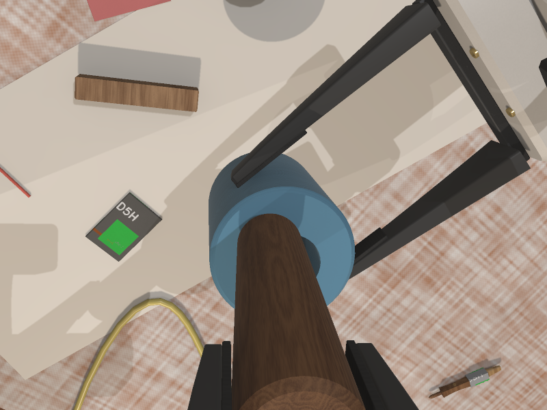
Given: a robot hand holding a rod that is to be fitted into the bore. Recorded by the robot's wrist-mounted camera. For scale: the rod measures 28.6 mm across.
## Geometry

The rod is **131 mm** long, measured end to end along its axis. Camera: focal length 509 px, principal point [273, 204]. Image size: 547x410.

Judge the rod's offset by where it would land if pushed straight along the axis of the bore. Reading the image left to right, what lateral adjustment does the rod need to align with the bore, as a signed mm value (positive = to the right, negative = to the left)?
+5.5 mm
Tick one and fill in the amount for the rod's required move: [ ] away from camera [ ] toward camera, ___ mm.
Away from camera, 14.8 mm
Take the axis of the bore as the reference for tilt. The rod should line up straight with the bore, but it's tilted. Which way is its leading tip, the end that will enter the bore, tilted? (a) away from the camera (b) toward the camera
a
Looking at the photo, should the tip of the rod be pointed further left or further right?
It should be pointed further left.
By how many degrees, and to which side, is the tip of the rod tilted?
3° to the right
